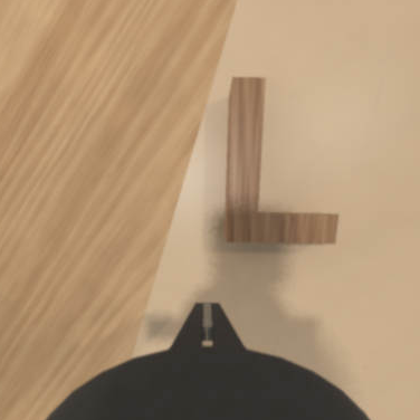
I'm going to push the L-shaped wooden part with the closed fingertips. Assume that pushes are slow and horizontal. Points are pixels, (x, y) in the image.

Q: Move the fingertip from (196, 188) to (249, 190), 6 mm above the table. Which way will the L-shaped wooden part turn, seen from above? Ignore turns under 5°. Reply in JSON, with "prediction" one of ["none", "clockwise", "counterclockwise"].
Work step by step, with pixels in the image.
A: In the image, it goes mostly right.
The center of mass is at (259, 189).
The push's line passes through the center of mass.
Pushing right, through the center of mass, slides it with almost no turn.
Answer: {"prediction": "none"}
